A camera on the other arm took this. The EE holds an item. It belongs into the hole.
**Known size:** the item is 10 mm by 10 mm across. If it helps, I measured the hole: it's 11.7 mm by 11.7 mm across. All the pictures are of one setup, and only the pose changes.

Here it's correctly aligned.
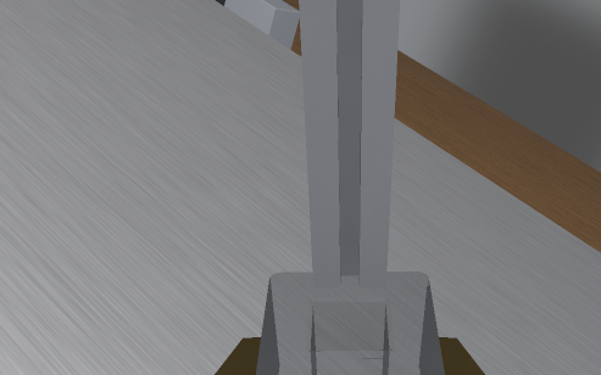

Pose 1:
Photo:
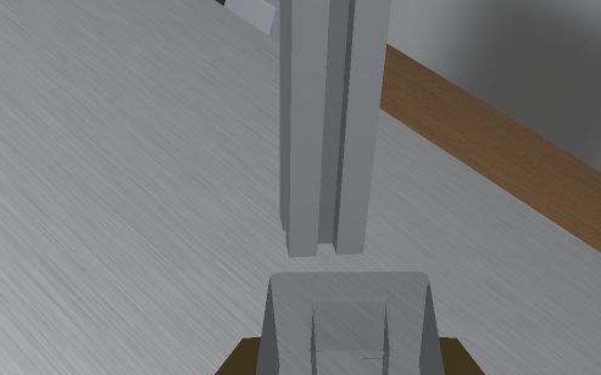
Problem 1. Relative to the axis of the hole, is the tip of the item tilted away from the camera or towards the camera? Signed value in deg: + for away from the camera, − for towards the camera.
1
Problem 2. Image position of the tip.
(320, 234)

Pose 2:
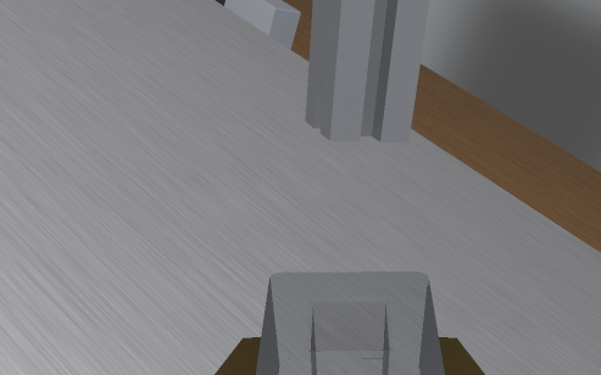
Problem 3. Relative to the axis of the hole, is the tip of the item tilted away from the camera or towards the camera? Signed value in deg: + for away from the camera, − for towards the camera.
-12
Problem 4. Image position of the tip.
(355, 132)

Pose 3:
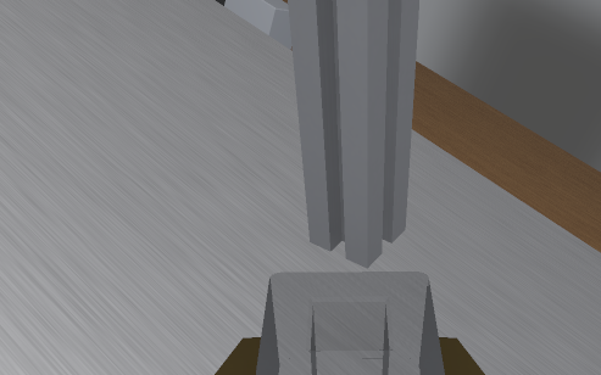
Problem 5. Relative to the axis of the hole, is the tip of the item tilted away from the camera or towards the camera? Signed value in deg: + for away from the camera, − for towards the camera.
8
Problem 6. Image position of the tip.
(358, 235)

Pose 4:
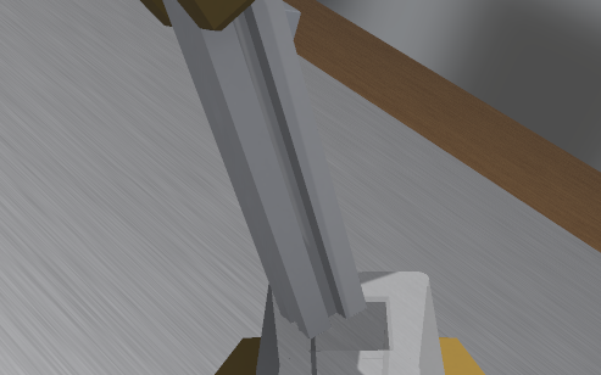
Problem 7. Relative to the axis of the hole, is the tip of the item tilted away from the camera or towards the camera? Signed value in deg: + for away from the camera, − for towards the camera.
-7
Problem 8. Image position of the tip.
(323, 311)

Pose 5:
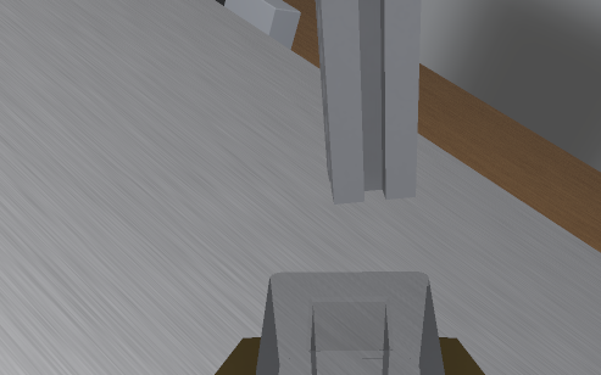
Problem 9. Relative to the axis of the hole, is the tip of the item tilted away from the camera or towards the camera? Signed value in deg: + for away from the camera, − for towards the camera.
-2
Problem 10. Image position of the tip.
(369, 182)

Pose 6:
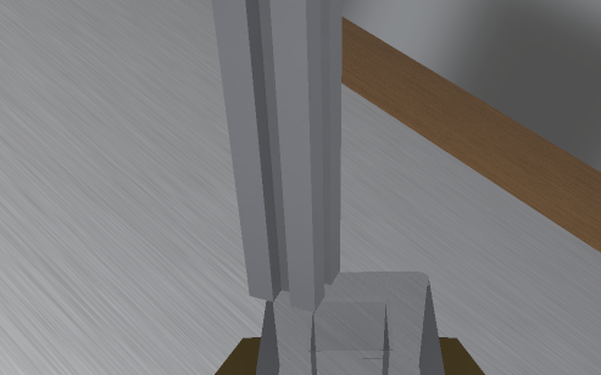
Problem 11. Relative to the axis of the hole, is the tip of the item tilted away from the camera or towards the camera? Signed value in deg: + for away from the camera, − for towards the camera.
3
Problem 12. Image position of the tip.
(295, 282)

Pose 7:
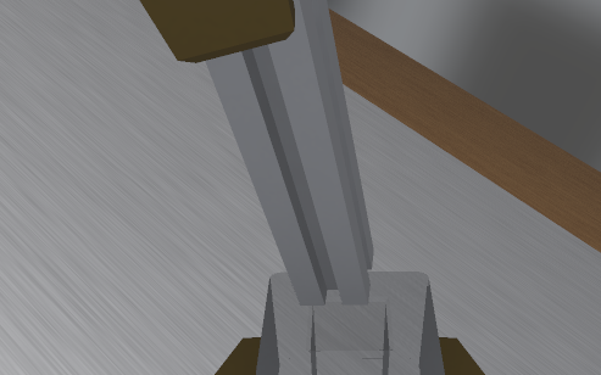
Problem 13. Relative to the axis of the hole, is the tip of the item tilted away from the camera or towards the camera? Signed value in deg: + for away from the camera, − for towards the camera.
16
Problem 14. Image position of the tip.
(337, 277)
